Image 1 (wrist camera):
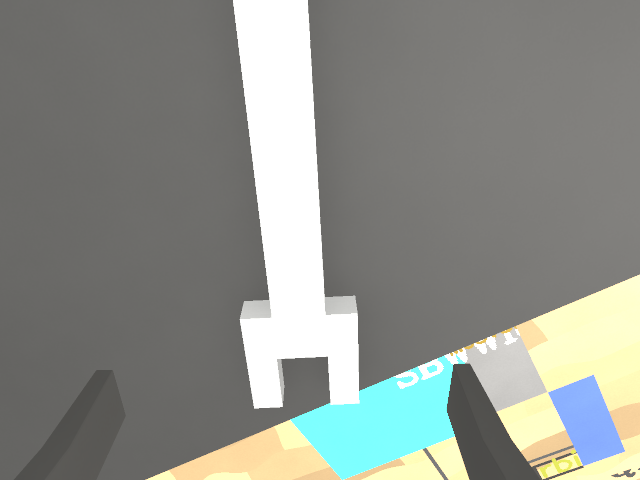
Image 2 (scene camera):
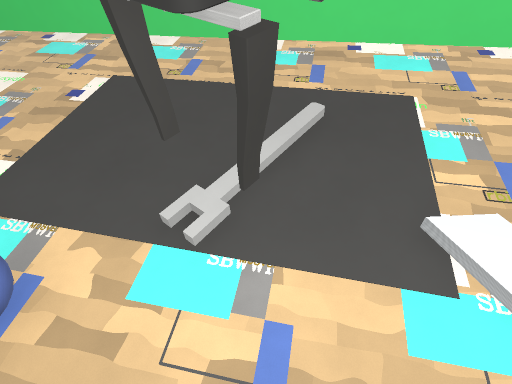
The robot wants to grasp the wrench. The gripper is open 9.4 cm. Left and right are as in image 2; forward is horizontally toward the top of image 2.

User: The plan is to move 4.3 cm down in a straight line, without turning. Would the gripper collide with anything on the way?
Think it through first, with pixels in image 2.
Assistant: Path of the gripper's tip: (206, 157) to (214, 191)
Height above the table: 5.3 cm to 1.0 cm
Nothing is in the way.
Answer: No.
